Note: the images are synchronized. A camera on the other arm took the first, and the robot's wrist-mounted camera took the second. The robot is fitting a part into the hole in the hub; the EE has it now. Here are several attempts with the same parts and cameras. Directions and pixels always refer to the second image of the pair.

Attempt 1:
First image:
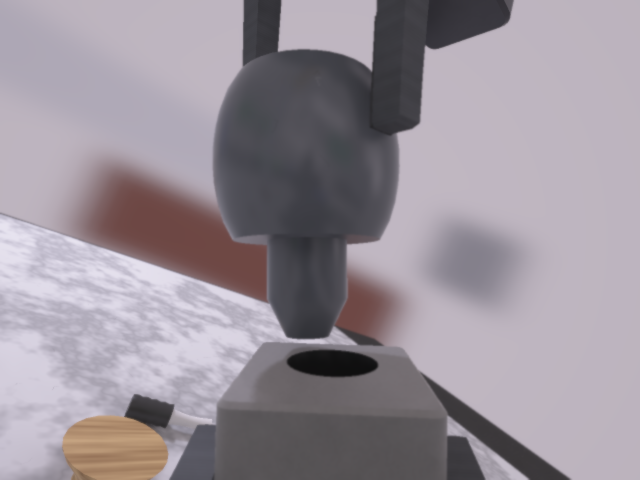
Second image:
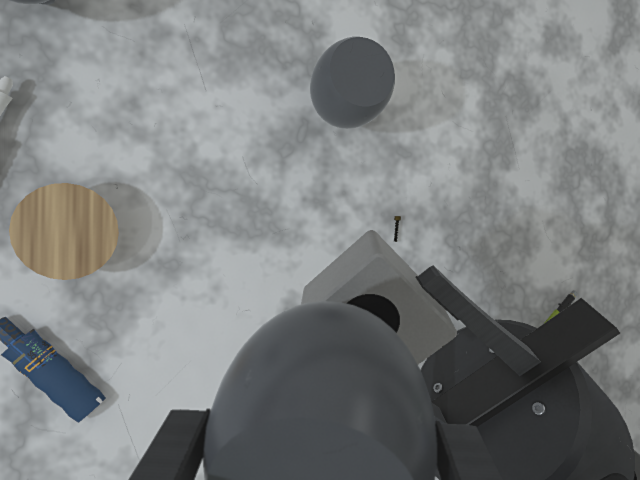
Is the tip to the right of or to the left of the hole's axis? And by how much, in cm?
1.0 cm left
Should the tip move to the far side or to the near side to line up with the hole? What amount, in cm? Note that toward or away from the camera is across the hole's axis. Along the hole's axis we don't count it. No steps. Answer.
0.3 cm to the far side
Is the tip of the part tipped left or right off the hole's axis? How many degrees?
4 degrees right
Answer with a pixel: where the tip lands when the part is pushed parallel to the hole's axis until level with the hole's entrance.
(336, 315)
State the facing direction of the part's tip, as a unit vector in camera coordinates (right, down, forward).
[0.11, -0.30, 0.95]

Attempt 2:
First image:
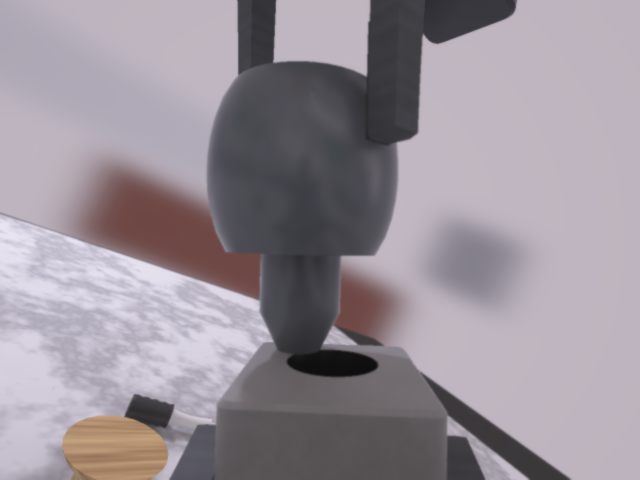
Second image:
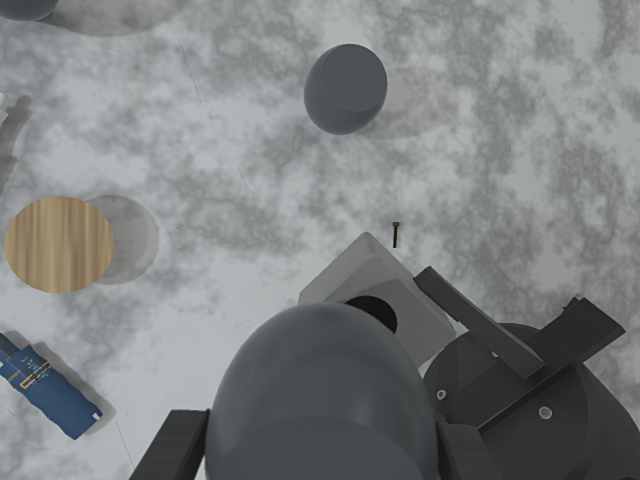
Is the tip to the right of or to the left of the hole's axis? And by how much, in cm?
1.2 cm left
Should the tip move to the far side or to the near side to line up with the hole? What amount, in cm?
0.2 cm to the far side
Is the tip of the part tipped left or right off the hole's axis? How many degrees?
0 degrees
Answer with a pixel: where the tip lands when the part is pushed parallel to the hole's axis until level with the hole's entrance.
(326, 321)
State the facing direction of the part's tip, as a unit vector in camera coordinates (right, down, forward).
[0.04, -0.28, 0.96]

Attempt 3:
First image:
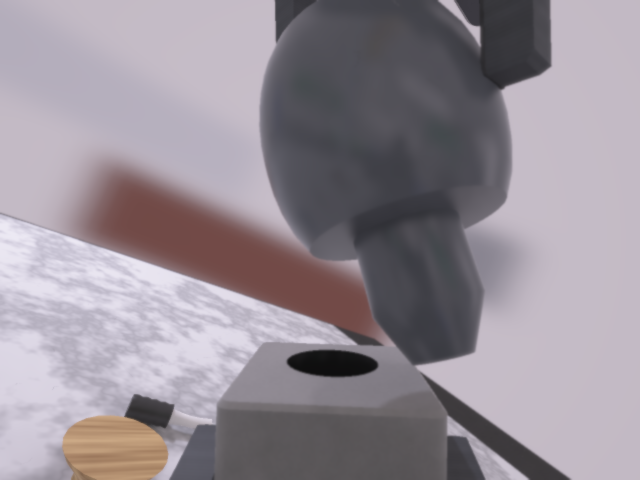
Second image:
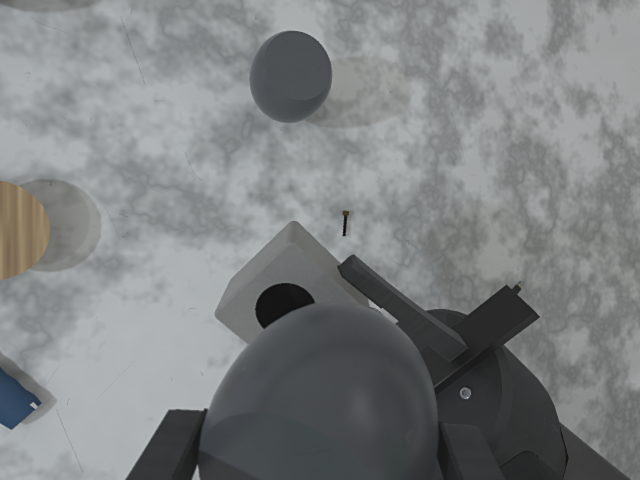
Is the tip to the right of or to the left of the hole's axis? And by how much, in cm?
2.6 cm right
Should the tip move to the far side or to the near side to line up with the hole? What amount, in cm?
0.2 cm to the near side
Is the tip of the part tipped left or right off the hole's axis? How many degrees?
21 degrees right
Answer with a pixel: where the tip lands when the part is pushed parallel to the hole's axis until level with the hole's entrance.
(366, 311)
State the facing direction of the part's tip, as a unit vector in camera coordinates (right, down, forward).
[0.33, -0.30, 0.89]

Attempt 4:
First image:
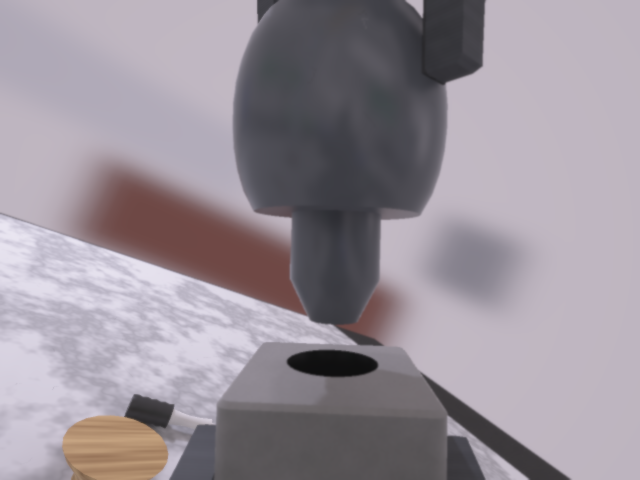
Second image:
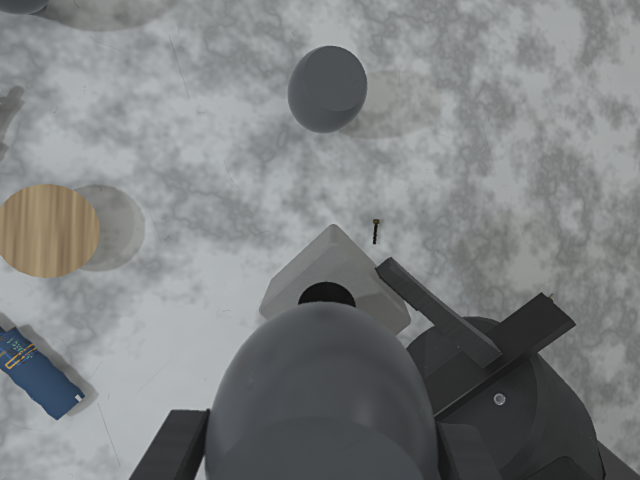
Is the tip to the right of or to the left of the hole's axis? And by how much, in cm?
0.0 cm
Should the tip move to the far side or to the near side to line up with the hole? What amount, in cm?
0.0 cm
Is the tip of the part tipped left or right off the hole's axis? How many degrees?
0 degrees
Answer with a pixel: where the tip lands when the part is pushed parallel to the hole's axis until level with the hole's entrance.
(326, 308)
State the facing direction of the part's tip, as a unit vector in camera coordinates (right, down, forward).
[0.04, -0.28, 0.96]

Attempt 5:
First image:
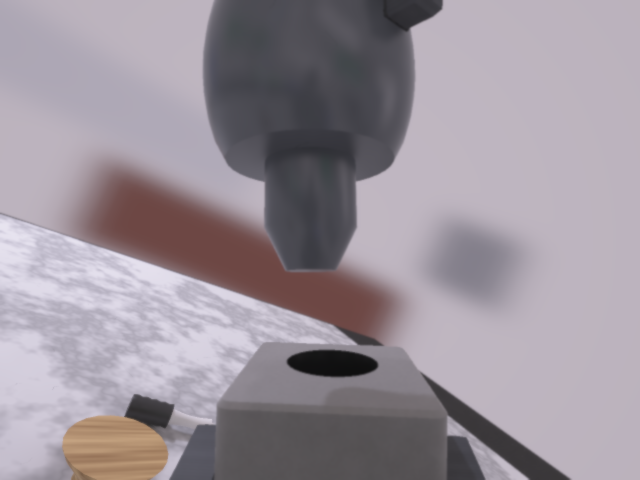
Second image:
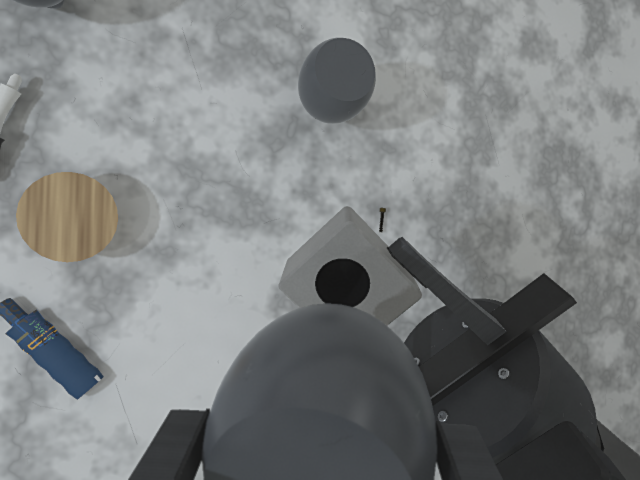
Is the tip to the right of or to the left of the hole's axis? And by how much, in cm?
0.1 cm left
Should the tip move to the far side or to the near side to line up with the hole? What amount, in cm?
0.6 cm to the near side
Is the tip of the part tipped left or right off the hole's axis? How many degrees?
6 degrees right
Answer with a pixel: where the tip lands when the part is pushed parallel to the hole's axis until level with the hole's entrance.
(341, 300)
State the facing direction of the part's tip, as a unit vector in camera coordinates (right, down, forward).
[0.15, -0.24, 0.96]

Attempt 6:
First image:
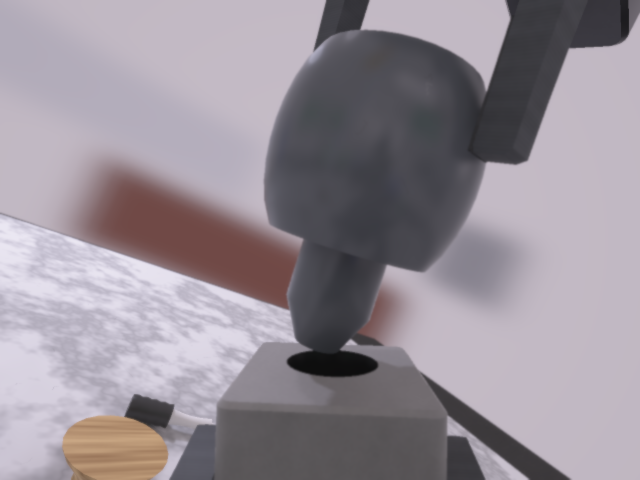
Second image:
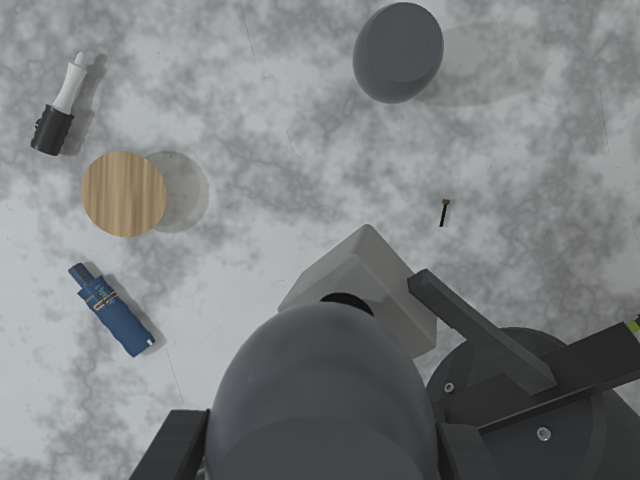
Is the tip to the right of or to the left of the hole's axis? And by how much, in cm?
0.5 cm left
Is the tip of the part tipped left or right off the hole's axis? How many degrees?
11 degrees left
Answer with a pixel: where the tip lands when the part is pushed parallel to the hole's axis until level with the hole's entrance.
(328, 316)
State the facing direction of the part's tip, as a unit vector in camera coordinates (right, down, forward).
[0.04, -0.28, 0.96]
